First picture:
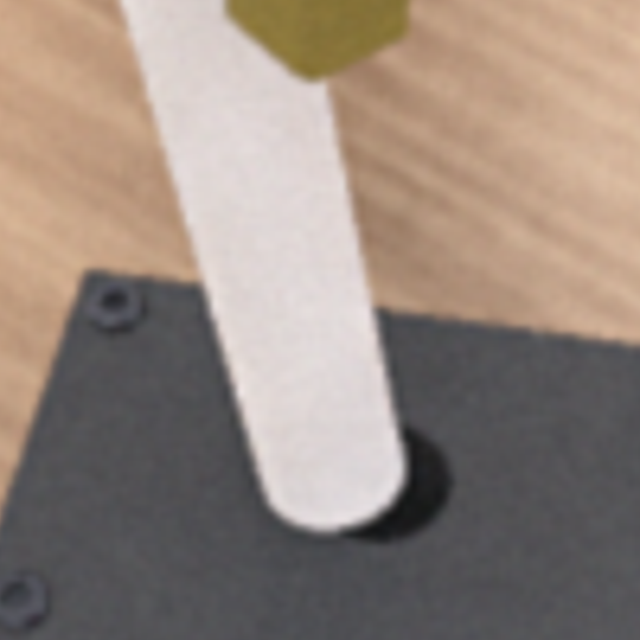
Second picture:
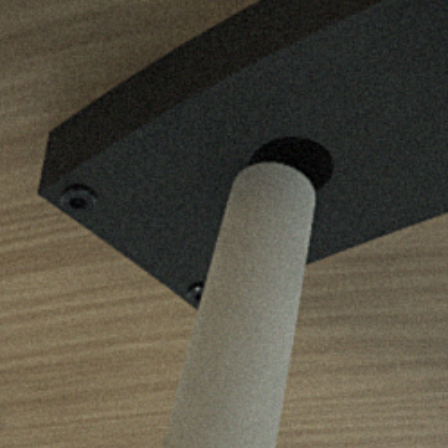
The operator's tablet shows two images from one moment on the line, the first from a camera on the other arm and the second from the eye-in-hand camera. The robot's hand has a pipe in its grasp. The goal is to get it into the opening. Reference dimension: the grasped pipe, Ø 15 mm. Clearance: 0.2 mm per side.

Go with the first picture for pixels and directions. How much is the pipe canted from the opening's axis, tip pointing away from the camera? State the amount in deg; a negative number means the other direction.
-12
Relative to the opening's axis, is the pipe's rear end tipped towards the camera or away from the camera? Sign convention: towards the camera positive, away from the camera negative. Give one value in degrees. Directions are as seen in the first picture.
-12
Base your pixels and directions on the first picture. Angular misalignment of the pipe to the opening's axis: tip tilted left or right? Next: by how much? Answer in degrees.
Right, 2°
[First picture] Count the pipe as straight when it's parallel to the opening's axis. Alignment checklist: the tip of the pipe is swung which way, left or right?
right
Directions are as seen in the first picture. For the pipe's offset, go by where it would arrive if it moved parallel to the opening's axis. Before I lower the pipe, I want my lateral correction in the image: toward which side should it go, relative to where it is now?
The right.
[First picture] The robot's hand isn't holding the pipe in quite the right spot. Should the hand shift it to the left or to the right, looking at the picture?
It should shift it to the right.
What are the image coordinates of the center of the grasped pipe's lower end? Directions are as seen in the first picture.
(334, 474)
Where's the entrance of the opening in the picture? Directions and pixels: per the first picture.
(383, 482)
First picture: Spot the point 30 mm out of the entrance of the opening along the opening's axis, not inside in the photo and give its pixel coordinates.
(361, 327)
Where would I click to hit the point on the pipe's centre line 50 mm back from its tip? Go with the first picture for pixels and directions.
(240, 99)
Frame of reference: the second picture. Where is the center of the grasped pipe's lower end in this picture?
(273, 195)
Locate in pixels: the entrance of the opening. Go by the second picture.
(291, 168)
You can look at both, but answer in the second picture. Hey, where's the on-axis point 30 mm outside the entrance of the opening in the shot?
(306, 299)
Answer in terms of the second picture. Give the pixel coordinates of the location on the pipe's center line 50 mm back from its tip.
(223, 425)
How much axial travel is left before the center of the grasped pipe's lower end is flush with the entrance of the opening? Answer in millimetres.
3.0 mm
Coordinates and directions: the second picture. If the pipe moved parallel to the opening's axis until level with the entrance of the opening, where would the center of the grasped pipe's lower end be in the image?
(272, 184)
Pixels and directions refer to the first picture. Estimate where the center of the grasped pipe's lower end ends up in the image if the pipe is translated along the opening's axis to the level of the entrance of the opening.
(336, 488)
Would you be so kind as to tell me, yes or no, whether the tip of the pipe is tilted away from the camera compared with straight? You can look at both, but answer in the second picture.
Yes
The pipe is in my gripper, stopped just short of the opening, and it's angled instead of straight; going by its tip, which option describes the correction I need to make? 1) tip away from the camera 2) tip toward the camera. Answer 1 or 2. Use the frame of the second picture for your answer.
2
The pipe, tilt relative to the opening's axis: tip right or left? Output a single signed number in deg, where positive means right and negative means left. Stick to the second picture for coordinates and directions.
11
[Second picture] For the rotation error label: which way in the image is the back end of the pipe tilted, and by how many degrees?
Left, 11°
